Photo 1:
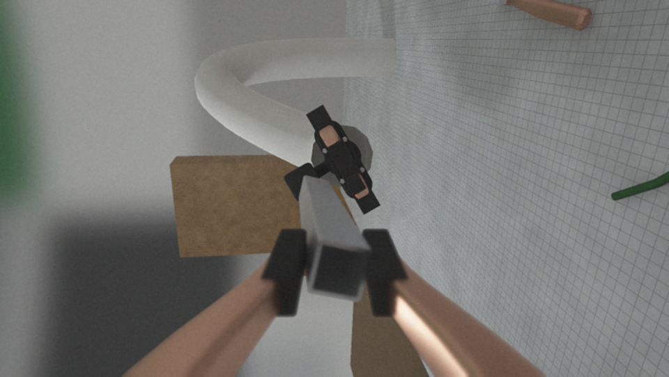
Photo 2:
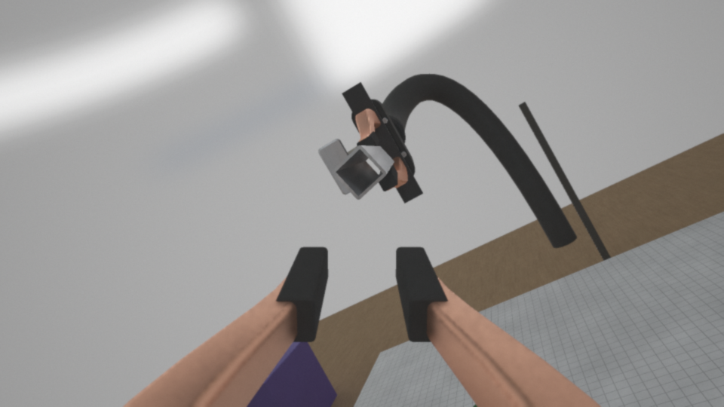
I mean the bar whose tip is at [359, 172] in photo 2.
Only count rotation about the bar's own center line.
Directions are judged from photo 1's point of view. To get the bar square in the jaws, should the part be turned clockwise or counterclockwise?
Counterclockwise
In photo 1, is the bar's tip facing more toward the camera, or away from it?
Away
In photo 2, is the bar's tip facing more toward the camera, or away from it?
Toward
